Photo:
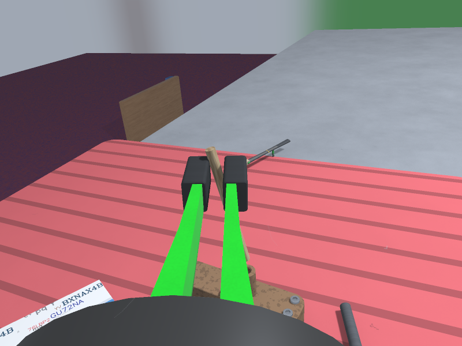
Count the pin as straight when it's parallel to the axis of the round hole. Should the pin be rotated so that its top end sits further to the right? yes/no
yes
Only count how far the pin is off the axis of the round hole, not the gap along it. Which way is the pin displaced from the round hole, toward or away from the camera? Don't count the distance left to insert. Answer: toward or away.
toward
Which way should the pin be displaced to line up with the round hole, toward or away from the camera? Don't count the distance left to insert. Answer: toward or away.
away
